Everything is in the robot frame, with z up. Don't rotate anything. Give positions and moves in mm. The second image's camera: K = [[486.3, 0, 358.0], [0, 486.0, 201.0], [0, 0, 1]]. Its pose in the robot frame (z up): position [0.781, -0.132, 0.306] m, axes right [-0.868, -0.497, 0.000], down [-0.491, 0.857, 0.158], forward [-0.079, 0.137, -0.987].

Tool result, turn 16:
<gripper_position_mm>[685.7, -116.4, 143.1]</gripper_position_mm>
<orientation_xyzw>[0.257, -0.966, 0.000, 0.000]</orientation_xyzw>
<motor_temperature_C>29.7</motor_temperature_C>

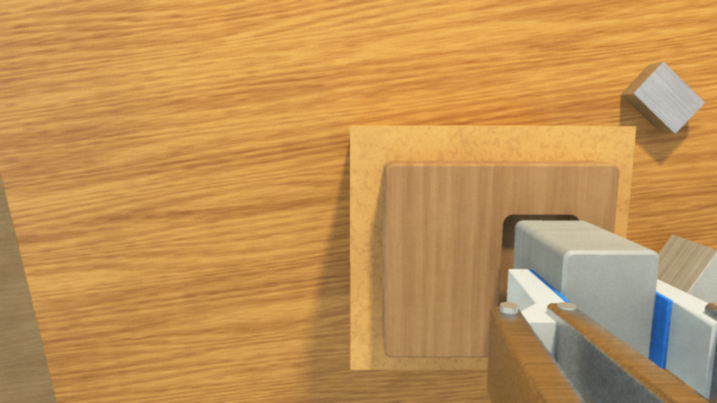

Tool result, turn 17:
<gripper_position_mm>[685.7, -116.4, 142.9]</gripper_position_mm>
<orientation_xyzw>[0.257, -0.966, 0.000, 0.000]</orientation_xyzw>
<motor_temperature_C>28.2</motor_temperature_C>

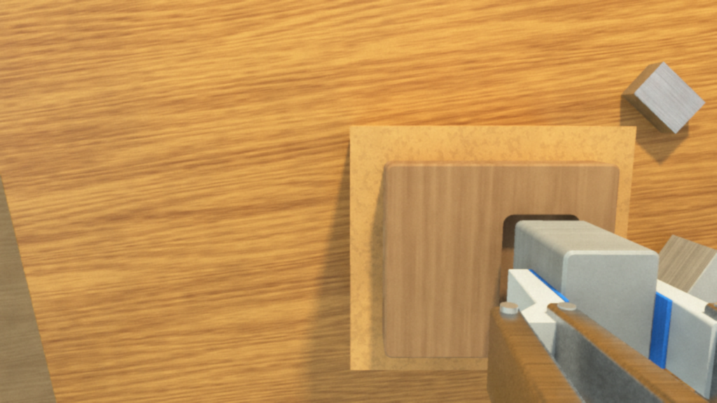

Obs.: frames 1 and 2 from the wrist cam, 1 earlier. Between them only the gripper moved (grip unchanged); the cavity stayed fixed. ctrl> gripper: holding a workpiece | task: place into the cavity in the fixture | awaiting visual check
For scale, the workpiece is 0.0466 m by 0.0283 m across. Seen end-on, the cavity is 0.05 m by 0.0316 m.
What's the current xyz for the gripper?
[685.7, -116.4, 142.9]
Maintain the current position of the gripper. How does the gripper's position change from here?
[0.0, 0.0, 0.0]
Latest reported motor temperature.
28.2 C
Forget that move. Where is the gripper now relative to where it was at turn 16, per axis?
[0.0, 0.0, -0.2]
